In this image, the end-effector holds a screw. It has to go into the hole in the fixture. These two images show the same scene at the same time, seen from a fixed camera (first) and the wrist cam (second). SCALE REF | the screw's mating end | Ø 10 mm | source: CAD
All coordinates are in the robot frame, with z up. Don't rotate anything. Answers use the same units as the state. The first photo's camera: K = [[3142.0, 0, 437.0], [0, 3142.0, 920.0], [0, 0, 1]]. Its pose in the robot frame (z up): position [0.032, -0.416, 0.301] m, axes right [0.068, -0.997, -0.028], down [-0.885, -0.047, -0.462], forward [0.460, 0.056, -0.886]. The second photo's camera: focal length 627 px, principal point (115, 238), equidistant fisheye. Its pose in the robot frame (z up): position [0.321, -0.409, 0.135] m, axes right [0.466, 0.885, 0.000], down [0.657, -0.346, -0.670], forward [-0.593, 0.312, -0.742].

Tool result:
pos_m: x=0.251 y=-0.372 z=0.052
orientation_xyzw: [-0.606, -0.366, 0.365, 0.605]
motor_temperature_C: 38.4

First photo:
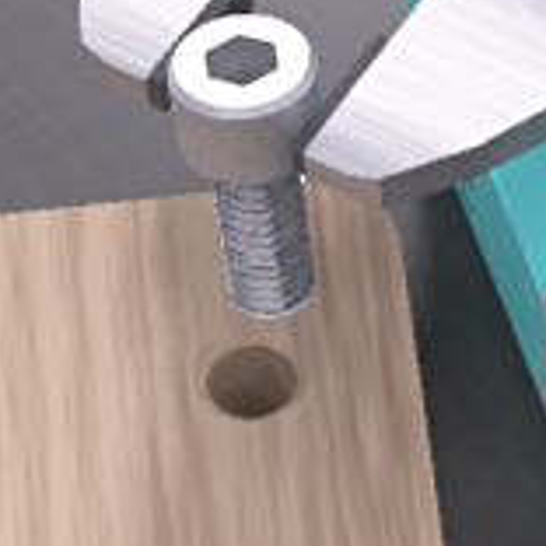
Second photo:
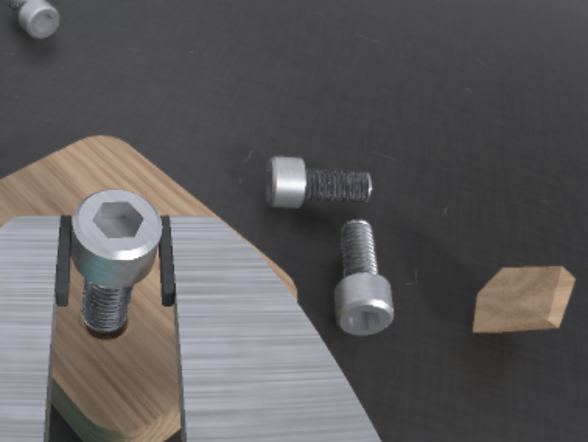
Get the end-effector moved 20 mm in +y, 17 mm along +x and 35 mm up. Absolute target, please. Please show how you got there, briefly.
Now at x=0.251 y=-0.372 z=0.052
Move by x=0.017 y=0.020 z=0.035
x: 0.251 + 0.017 = 0.268
y: -0.372 + 0.020 = -0.352
z: 0.052 + 0.035 = 0.087
Final answer: x=0.268 y=-0.352 z=0.087
